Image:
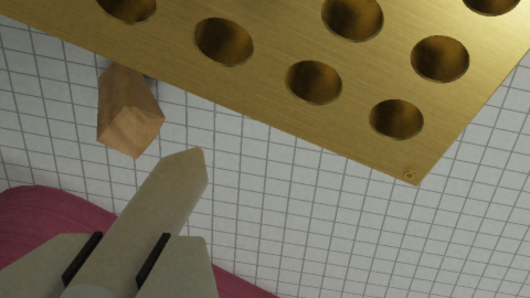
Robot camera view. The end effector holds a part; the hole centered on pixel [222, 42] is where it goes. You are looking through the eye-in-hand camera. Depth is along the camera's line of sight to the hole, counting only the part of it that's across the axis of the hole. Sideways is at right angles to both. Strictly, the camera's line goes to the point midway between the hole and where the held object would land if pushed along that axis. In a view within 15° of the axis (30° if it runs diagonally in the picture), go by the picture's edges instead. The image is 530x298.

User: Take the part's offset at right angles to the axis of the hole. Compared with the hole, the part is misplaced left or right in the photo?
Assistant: Right

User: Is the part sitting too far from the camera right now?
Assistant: Yes

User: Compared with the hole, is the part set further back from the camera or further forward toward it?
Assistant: Further back

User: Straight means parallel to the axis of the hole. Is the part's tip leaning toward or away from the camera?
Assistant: It's leaning away from the camera.

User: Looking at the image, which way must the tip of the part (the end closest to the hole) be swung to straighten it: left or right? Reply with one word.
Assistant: left

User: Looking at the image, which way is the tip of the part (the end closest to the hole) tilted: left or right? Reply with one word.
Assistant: right
